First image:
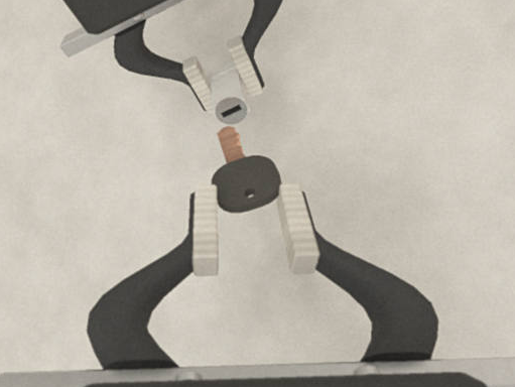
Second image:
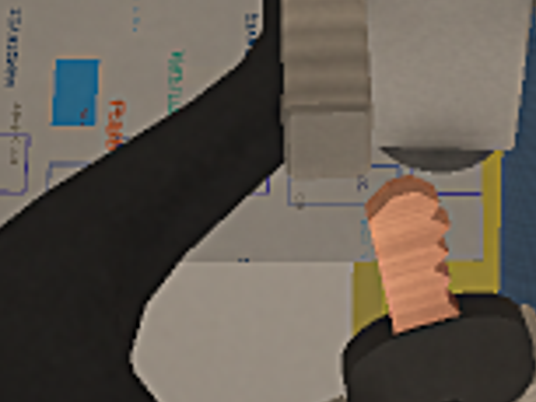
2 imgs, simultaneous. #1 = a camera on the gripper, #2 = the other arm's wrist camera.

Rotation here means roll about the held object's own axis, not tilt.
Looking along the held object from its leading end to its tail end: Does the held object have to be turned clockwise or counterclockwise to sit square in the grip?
Counterclockwise
